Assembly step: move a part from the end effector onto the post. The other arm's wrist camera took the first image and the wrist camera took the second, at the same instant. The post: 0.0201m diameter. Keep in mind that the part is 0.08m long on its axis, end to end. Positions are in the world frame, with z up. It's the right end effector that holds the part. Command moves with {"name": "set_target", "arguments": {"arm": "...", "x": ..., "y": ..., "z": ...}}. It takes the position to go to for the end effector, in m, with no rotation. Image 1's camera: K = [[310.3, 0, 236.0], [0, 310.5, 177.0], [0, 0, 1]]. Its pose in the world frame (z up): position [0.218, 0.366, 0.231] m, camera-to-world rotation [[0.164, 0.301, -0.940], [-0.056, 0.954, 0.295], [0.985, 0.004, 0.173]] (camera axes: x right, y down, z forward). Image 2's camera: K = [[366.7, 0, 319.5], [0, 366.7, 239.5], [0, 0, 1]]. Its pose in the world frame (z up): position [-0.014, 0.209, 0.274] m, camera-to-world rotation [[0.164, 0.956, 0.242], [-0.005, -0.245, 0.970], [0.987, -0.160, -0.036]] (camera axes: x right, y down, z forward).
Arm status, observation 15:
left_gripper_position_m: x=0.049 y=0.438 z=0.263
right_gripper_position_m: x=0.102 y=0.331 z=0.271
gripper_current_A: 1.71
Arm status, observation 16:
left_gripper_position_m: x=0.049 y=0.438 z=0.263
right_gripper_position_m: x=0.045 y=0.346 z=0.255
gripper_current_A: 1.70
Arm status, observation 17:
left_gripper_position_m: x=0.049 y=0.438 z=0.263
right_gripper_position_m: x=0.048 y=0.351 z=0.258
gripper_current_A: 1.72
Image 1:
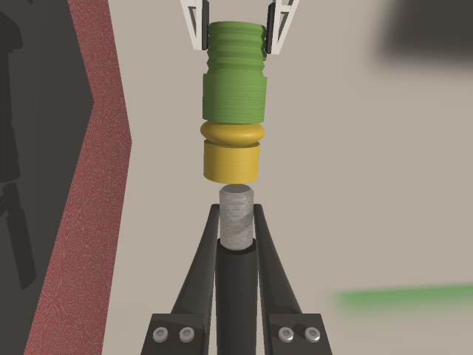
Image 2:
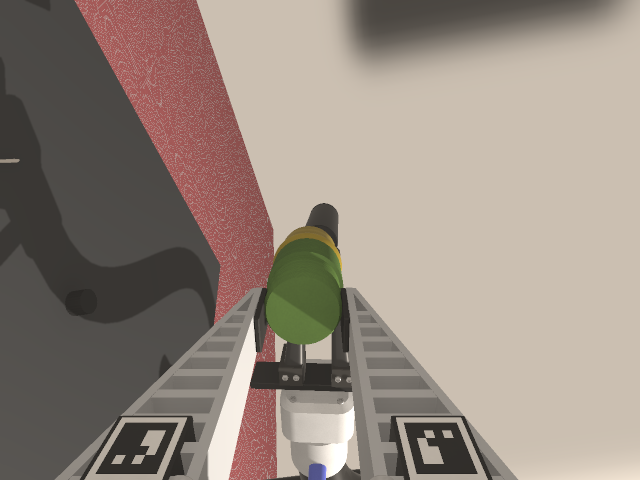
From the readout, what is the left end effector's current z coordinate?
0.263 m

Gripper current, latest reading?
1.72 A
